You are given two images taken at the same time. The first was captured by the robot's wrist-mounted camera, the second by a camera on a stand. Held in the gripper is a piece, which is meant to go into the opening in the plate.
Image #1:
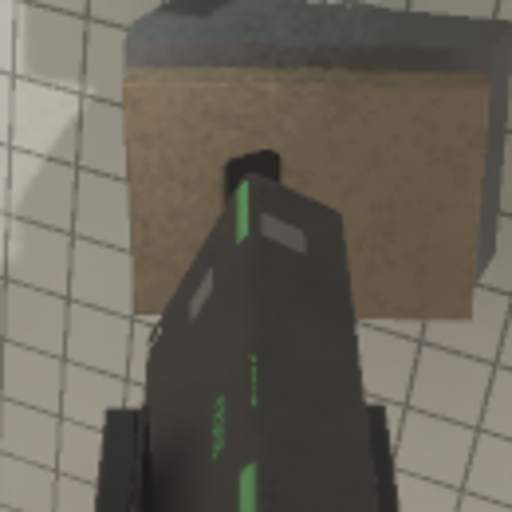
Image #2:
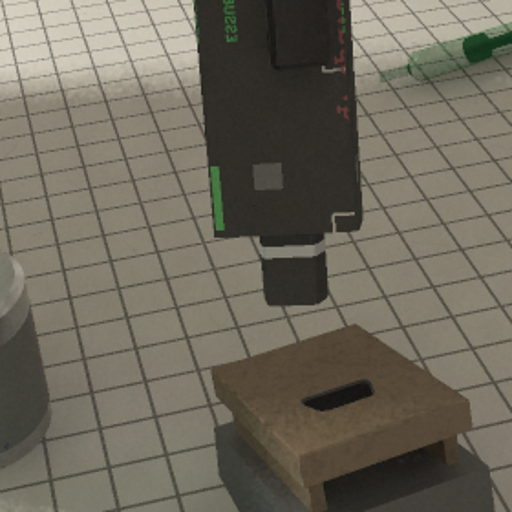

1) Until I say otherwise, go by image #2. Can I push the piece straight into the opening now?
Not yet. Tilt the piece's rear end 6 degrees left and 6 degrees towards the camera, pivoting on its tip. Twist it 29 degrees counterclockwise, as seen from its rear end. Shift the piece 5.7 mm right and 2.1 mm away from the camera. Then slide it straight in.
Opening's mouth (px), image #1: [252, 200]
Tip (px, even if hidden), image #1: [242, 220]
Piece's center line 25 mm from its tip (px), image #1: [243, 328]
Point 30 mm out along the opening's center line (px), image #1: [240, 287]
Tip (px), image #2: [295, 301]
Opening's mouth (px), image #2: [340, 396]
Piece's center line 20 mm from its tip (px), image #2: [287, 201]
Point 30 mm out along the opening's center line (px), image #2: [316, 258]
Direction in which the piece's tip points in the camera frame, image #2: [0.08, 0.97, 0.23]
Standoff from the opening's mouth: 22.6 mm
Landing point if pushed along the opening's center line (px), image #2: [313, 405]
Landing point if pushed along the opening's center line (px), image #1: [251, 160]
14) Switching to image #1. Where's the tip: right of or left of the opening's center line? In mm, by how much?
1.0 mm left
